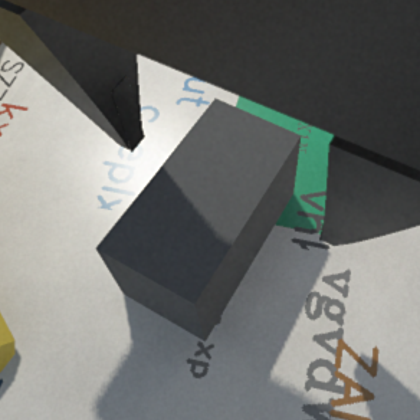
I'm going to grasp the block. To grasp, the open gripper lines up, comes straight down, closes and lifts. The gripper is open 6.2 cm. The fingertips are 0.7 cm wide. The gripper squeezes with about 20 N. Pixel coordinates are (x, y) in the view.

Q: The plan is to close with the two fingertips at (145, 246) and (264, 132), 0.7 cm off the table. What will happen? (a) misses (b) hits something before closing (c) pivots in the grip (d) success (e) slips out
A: b
